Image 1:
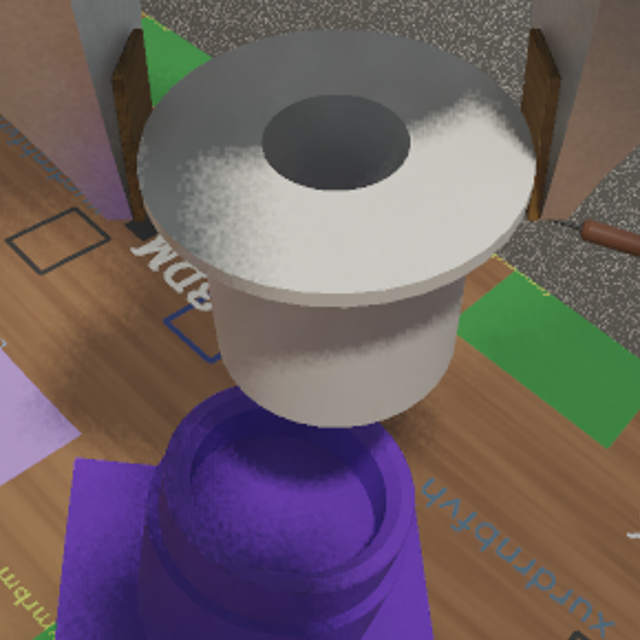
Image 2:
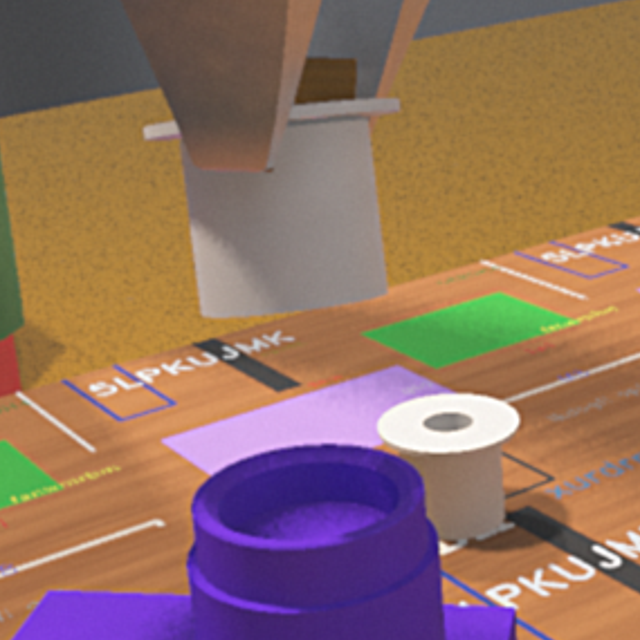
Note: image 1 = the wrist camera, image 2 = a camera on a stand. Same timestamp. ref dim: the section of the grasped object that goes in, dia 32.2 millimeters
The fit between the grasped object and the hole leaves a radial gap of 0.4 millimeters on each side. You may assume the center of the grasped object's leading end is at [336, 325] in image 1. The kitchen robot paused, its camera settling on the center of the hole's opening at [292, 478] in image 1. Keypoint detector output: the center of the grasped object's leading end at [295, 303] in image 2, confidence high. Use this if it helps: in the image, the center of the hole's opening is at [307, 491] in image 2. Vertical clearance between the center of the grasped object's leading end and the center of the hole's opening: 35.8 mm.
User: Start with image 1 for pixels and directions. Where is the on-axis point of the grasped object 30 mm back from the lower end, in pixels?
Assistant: [336, 158]
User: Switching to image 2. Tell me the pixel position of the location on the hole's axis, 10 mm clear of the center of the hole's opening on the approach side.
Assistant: [302, 440]
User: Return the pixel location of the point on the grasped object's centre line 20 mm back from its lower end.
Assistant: [281, 187]
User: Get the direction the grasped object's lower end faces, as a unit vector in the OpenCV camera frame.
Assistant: [0.12, 0.99, 0.10]
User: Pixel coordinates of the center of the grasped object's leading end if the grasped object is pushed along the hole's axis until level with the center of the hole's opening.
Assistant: [312, 489]
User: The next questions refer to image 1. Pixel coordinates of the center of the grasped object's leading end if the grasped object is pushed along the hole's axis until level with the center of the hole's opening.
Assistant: [288, 474]
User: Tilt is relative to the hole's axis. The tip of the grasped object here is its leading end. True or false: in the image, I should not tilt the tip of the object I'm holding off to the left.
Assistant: False
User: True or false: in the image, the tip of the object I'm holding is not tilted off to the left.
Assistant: True
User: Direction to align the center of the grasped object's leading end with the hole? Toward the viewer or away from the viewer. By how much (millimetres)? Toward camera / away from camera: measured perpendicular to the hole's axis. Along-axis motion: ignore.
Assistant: toward, 0.6 mm
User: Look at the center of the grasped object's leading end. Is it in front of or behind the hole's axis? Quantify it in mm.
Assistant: behind, 0.6 mm
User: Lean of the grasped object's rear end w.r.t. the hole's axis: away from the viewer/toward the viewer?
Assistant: toward
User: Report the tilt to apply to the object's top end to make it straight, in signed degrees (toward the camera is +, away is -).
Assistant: -9°
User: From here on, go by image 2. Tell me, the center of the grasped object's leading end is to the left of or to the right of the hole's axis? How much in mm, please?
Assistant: right, 0.9 mm
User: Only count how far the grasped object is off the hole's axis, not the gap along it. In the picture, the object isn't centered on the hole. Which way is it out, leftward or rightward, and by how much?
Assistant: Rightward, 0.9 mm
